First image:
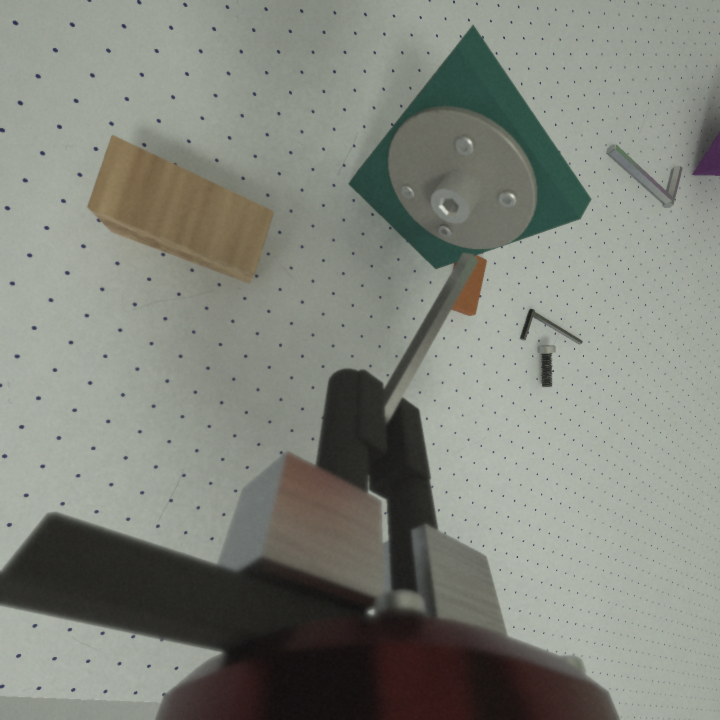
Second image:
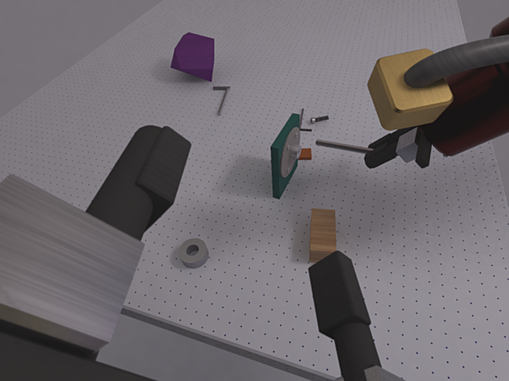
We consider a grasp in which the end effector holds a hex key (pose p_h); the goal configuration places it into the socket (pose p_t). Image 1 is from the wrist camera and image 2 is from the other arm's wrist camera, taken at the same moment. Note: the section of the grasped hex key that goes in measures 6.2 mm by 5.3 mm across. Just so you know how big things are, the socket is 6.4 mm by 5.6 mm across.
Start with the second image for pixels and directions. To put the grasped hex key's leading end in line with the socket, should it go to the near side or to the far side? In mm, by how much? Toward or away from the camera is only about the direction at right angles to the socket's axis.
Near side, 4.1 mm

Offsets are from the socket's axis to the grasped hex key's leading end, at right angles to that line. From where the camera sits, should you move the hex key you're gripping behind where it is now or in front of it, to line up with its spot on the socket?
In front

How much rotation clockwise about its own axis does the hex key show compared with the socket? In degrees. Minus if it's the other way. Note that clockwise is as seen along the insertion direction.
2

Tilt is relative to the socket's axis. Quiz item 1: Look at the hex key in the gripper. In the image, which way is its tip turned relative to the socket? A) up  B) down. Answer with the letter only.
B

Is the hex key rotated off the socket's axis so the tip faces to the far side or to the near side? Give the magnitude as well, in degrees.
Far side, 4 degrees

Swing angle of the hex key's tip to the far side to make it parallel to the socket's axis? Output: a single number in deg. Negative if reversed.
-4
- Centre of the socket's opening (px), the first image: [449, 207]
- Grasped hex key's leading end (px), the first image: [469, 258]
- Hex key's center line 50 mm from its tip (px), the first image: [391, 395]
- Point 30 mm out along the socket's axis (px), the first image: [402, 280]
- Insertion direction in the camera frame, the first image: [0.53, -0.83, 0.16]
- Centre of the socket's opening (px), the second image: [299, 152]
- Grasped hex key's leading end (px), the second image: [316, 142]
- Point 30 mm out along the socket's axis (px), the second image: [328, 159]
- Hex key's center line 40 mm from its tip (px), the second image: [357, 149]
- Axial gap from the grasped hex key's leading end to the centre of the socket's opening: 13.2 mm
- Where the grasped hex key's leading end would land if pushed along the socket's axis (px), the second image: [303, 139]
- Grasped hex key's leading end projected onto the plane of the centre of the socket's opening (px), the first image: [489, 226]

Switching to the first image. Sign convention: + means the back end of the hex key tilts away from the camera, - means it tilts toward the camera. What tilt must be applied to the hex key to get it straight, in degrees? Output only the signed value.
+5

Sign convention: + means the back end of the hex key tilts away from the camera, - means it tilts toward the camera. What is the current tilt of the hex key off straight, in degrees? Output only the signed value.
-5
